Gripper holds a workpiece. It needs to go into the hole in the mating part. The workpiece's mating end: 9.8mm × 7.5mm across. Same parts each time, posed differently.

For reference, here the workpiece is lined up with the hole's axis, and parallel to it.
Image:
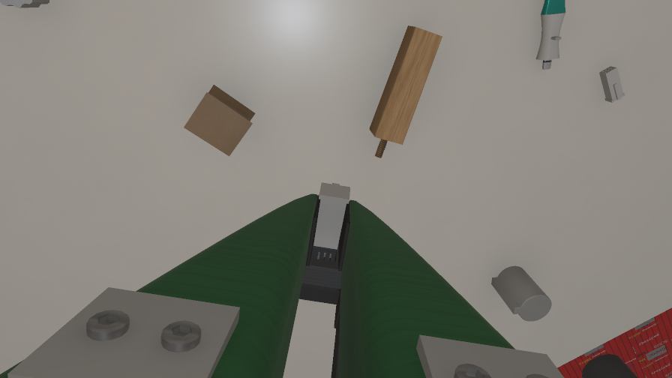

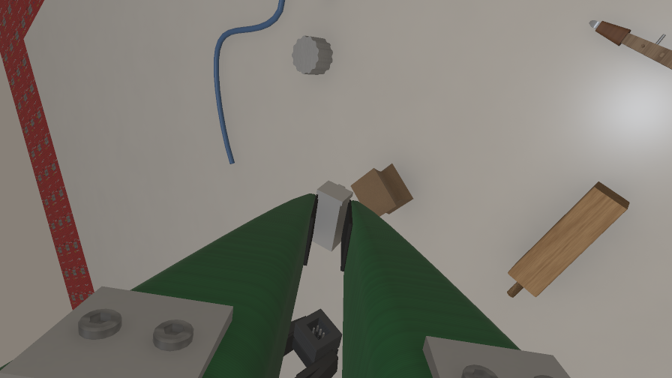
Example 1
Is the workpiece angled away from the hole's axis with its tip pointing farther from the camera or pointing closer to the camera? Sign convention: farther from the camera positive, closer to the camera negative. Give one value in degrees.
0.0
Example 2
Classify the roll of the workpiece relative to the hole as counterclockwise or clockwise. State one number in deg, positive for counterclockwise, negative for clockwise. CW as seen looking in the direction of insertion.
19.9
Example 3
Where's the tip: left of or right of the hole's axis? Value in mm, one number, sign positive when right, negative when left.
-3.8
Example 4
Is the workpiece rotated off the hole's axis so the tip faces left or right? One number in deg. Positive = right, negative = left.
0.0
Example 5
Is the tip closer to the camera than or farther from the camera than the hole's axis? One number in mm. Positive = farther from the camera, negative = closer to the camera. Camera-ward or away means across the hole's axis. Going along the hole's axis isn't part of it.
-1.4
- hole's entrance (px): x=318, y=328
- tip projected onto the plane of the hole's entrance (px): x=310, y=329
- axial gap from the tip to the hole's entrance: 60.7 mm

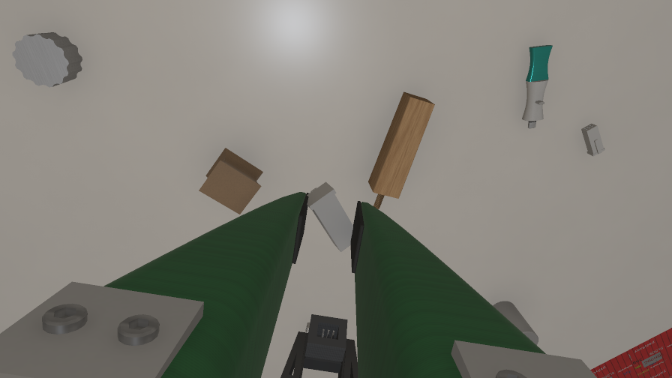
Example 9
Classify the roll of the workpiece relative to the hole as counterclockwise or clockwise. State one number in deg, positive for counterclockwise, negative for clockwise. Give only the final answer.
31.3
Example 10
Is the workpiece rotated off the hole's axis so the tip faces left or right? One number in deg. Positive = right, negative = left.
33.3
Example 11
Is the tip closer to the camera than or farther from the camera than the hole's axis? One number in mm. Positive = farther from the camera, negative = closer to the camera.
3.4
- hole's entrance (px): x=328, y=330
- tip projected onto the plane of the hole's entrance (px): x=328, y=324
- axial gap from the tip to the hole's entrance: 57.0 mm

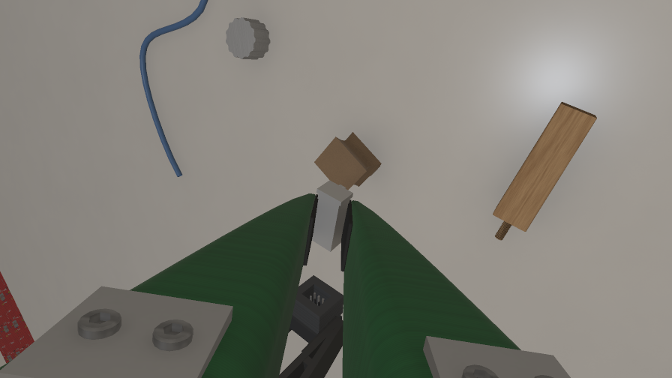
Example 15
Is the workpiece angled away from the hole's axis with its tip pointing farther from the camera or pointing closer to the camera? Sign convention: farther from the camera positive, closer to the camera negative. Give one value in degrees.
3.9
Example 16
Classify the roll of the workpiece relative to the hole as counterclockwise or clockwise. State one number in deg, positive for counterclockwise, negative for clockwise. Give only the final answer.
4.7
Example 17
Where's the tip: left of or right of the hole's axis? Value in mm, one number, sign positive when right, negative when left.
3.0
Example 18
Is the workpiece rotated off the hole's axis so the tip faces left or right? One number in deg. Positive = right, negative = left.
-4.9
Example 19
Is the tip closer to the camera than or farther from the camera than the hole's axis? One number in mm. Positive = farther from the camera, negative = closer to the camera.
3.9
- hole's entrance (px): x=316, y=294
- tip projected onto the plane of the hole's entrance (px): x=323, y=288
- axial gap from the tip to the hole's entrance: 27.0 mm

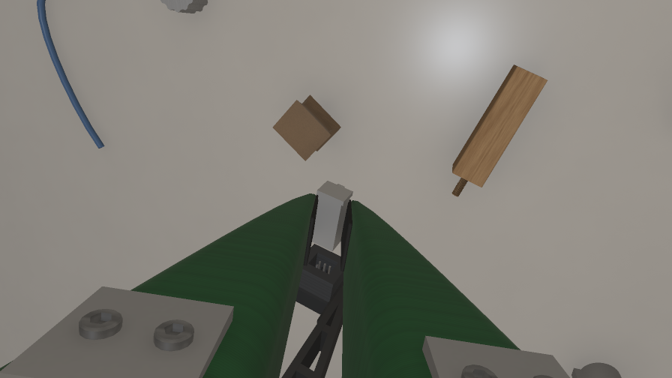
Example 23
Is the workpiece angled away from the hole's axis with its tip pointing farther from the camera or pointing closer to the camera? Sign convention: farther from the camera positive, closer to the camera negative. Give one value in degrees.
0.2
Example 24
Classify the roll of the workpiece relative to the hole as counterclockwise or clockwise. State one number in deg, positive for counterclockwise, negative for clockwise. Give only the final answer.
0.0
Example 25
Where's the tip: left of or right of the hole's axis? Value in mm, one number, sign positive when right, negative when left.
-0.3
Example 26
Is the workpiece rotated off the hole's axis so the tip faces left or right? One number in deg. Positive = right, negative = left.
0.0
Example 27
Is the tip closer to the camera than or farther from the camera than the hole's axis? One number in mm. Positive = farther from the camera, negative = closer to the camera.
0.1
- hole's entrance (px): x=323, y=263
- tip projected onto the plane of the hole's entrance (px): x=322, y=262
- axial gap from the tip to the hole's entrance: 12.4 mm

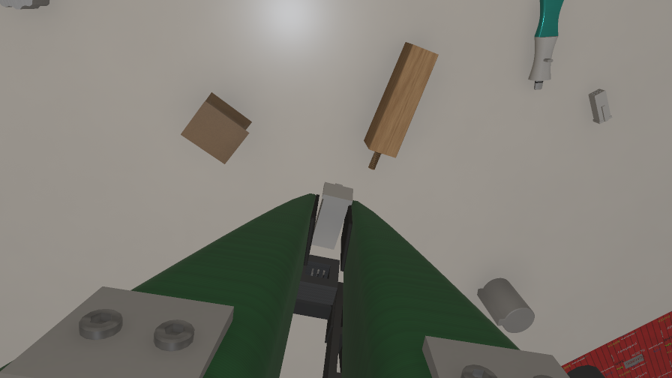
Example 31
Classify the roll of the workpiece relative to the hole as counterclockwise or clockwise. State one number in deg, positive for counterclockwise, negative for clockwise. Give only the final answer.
0.9
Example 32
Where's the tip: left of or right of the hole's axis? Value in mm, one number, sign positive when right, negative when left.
-0.7
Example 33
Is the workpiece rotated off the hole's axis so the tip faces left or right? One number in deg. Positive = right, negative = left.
-3.3
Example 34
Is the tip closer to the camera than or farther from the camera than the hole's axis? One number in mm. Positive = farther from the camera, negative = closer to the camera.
1.2
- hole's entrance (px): x=317, y=269
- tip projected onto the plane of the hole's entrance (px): x=316, y=267
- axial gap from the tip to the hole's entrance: 15.8 mm

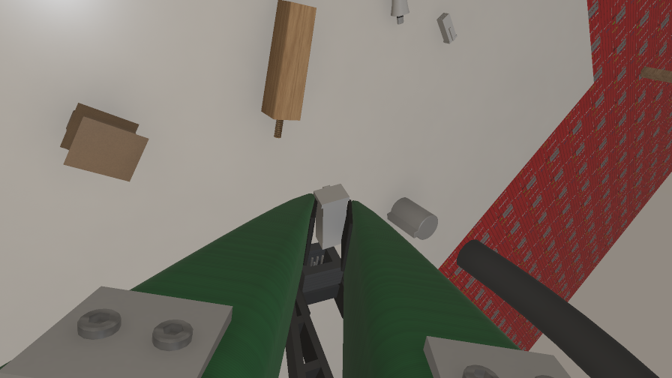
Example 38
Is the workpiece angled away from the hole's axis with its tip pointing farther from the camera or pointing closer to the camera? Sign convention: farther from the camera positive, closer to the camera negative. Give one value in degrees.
4.8
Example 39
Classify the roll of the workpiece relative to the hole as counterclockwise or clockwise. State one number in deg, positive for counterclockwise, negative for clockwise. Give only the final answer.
0.5
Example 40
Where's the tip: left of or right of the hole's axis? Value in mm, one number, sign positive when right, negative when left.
3.3
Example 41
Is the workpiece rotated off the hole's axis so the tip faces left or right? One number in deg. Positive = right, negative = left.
6.9
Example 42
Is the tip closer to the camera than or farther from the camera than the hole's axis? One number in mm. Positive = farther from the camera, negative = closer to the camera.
-0.4
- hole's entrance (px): x=318, y=256
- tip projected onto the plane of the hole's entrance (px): x=325, y=259
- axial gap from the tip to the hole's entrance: 11.9 mm

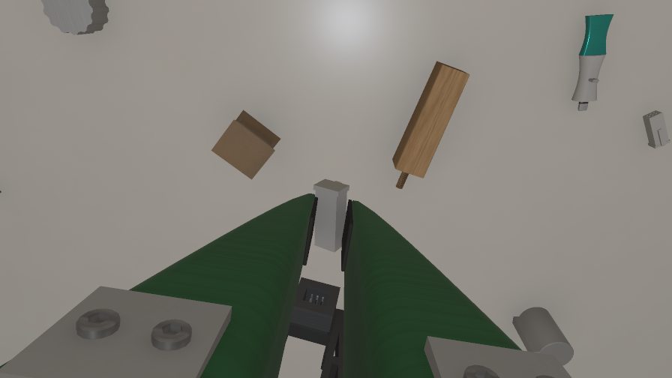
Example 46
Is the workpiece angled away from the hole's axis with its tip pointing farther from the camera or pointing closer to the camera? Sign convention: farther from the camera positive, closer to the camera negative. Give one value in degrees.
-13.7
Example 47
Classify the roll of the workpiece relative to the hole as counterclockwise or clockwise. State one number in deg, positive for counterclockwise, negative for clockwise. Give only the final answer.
-21.7
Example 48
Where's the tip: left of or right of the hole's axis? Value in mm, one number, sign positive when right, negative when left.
1.7
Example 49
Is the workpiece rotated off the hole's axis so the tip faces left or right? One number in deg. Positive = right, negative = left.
7.3
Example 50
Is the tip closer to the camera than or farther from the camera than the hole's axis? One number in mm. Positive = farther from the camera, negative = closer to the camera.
4.6
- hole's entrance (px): x=316, y=296
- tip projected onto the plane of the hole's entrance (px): x=321, y=288
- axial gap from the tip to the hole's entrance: 27.2 mm
